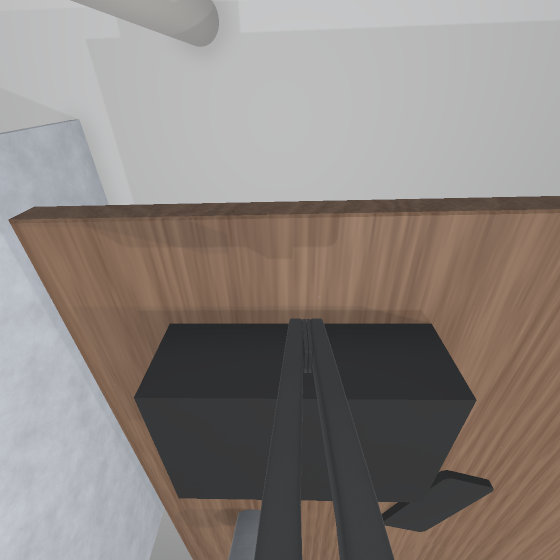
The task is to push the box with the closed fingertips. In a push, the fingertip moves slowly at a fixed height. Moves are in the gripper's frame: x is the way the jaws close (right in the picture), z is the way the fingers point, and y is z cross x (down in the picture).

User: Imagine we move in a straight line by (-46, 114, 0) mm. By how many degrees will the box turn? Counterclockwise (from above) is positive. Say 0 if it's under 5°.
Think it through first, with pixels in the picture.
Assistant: The push goes from (305, 328) to (240, 440).
In the picture, it goes mostly down.
The center of mass is at (299, 415). Projected to the push's height, it's at (300, 450).
The push's line passes left of the center of mass.
Pushing down, left of the center of mass, turns it counterclockwise.
Answer: 25
